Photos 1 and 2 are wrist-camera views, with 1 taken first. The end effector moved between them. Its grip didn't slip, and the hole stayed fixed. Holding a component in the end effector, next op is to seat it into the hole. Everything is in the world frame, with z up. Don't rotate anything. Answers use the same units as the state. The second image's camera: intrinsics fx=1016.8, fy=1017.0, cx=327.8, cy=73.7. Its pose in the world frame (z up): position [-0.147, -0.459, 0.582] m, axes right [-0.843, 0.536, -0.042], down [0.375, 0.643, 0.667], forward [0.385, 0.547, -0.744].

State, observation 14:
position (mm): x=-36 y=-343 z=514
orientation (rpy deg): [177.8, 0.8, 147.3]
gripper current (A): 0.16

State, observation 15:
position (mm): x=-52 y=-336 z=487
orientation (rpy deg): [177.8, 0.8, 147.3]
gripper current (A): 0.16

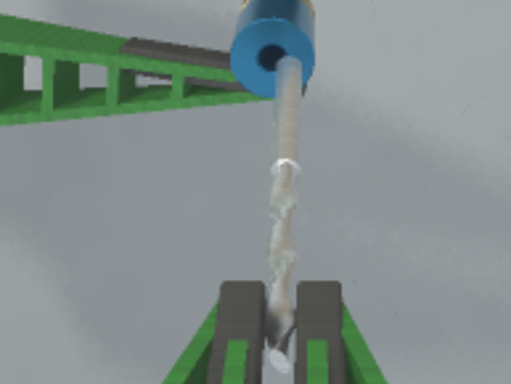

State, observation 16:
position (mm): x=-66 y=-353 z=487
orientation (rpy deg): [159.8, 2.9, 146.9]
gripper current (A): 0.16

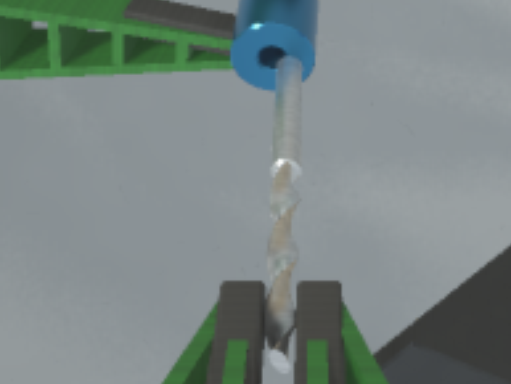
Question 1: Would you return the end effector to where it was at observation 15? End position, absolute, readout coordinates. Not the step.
x=-52 y=-336 z=487
